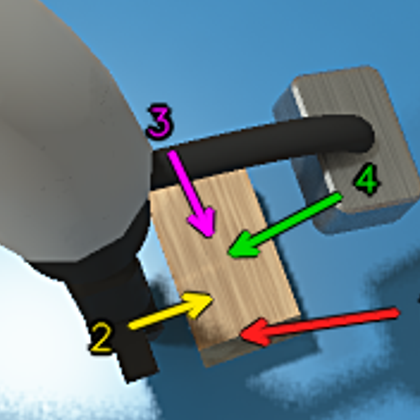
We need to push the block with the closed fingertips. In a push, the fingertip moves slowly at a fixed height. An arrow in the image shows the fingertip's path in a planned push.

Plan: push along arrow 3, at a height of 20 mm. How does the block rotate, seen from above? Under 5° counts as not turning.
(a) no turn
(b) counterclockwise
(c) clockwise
a
